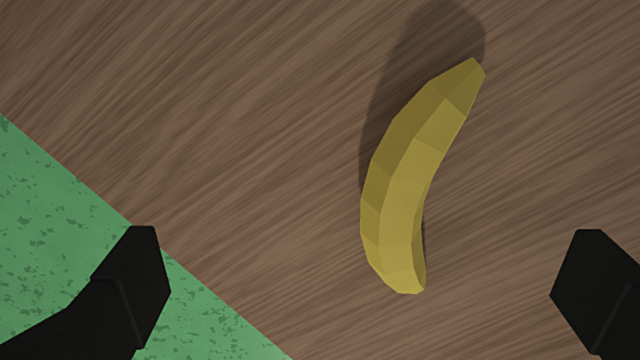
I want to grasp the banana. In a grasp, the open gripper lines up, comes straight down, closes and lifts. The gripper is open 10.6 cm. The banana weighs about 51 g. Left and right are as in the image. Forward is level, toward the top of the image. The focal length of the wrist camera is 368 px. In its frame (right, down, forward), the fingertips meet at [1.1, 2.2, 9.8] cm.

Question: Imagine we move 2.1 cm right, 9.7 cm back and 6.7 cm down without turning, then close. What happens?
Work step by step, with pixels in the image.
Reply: Open fingertips: [284, 313] and [475, 315]
Their height above the table: 1.3 cm
Way in: clear.
Between the pads: nothing. They close 0.7 cm to the side of it.
Answer: The fingers miss it, and close on air.
